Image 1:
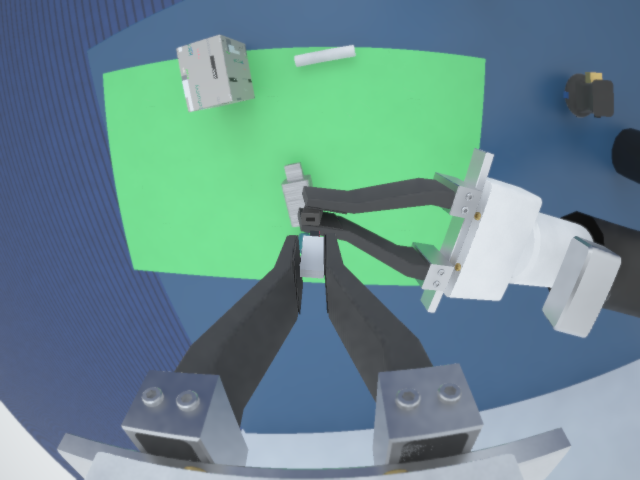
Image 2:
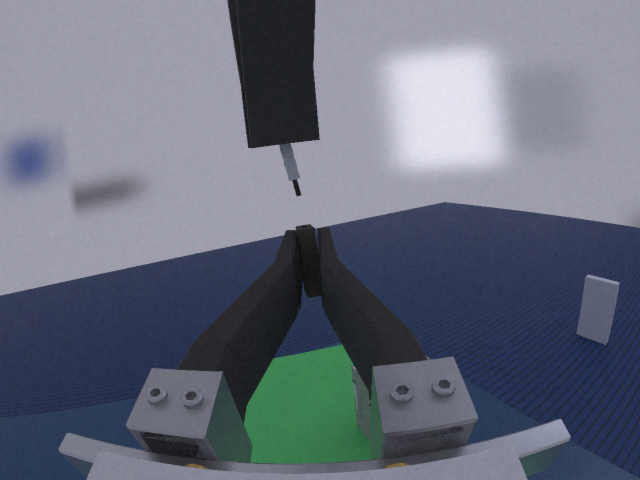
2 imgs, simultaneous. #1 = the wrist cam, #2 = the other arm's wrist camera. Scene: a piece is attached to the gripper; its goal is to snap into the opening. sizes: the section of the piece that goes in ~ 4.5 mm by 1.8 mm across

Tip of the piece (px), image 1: (315, 232)
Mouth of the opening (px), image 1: (310, 219)
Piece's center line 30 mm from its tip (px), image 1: (311, 273)
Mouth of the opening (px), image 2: (304, 226)
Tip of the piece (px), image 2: (298, 195)
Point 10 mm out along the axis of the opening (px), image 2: (301, 201)
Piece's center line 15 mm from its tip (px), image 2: (287, 156)
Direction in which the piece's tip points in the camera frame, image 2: [0.25, 0.92, 0.29]
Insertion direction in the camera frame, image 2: [0.12, 0.97, 0.20]
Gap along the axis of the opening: 13 mm
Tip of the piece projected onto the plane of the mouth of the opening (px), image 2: (303, 228)
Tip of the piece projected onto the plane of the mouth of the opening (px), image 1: (317, 222)
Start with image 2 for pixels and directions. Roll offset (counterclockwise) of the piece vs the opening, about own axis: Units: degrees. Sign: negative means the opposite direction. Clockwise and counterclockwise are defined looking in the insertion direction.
-4
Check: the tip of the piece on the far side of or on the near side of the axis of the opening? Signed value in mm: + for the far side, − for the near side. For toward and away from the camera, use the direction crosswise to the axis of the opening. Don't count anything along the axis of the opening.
-4
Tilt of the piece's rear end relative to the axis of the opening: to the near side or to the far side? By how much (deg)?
Near side, 5°
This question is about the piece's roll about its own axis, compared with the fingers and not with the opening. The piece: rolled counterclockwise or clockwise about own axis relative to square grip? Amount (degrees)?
Clockwise, 8°
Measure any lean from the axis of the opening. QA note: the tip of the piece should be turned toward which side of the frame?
Left
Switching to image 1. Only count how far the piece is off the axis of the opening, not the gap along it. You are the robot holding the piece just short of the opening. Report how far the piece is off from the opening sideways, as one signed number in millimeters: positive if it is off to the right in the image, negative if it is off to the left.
+4 mm
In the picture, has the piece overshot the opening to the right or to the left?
It has overshot to the right.
